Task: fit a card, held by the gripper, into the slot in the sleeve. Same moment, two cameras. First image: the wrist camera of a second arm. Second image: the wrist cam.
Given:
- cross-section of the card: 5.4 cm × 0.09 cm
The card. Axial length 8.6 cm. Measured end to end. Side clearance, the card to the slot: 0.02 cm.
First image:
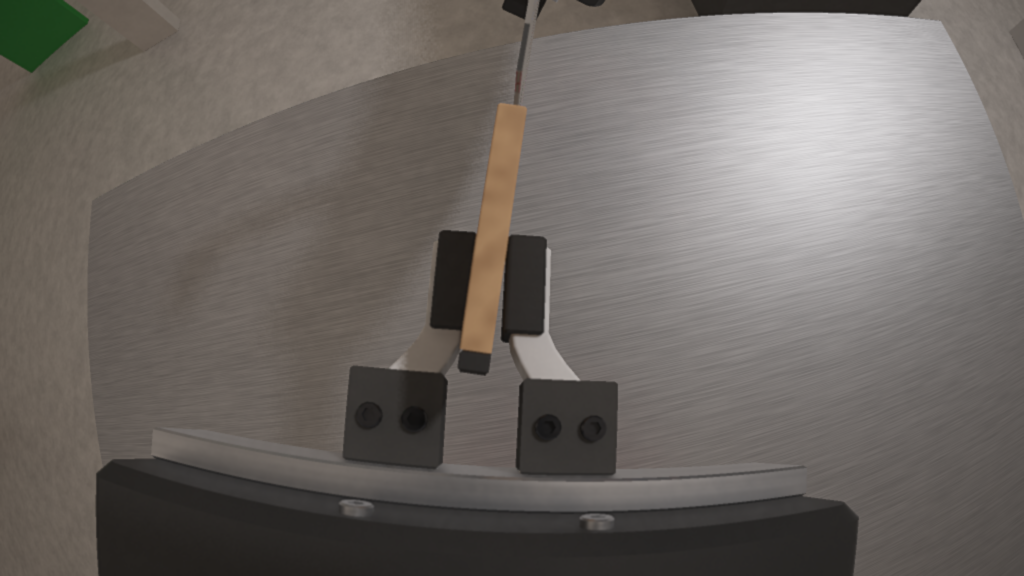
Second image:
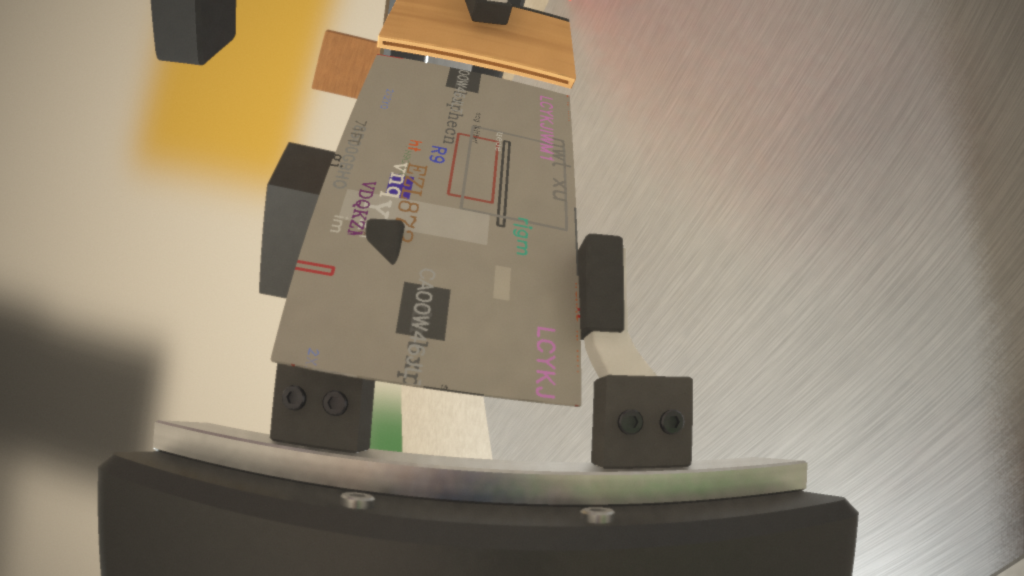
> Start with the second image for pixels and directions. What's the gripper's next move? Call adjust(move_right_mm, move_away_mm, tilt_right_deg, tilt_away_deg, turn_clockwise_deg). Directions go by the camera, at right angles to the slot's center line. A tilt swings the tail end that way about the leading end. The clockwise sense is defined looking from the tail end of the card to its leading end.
adjust(0.2, -0.1, 0, 0, 0)
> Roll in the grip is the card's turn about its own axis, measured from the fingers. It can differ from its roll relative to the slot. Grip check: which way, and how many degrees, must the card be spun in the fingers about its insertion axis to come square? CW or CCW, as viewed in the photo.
CCW 11°
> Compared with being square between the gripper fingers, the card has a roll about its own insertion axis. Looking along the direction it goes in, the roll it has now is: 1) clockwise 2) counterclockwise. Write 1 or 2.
1
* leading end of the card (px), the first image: (513, 134)
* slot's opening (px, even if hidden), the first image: (508, 164)
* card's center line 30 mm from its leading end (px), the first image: (532, 17)
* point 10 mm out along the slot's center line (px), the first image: (514, 120)
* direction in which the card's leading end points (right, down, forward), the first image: [-0.15, 0.99, -0.06]
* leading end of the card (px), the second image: (474, 73)
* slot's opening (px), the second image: (477, 60)
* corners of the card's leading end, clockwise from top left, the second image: (382, 54), (564, 94), (563, 96), (382, 56)
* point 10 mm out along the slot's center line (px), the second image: (474, 80)
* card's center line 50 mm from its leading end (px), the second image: (451, 215)
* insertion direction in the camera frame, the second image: [0.03, -0.86, 0.50]
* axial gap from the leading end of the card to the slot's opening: 6.6 mm
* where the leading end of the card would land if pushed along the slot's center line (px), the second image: (476, 60)
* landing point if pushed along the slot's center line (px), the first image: (508, 164)
